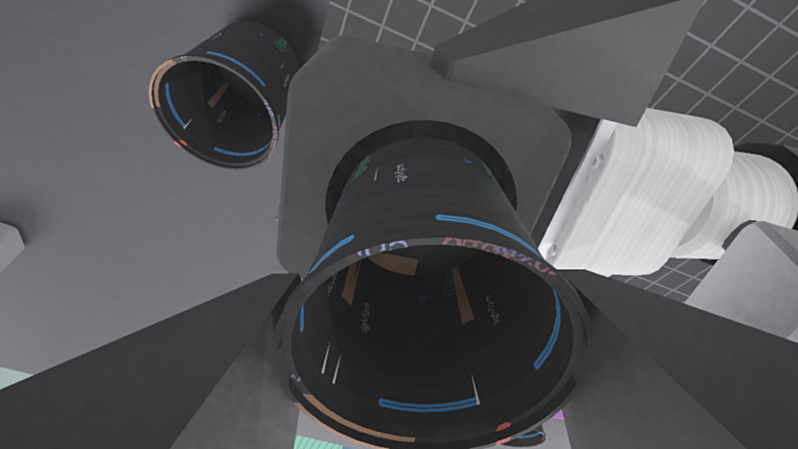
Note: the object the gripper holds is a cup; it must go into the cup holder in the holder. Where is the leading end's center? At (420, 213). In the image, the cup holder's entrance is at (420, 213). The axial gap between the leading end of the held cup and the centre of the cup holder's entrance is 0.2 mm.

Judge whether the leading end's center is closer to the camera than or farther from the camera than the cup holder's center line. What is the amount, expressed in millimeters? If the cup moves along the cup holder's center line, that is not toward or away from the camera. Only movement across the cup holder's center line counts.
0.0 mm
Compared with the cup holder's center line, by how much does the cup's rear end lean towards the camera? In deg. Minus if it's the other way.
0
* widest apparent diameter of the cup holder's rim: 192 px
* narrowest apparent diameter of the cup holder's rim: 165 px
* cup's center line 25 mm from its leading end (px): (424, 271)
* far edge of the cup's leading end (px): (424, 275)
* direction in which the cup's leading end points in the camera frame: [0.01, -0.53, 0.85]
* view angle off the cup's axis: 31°
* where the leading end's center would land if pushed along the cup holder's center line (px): (420, 213)
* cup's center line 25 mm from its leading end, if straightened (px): (424, 271)
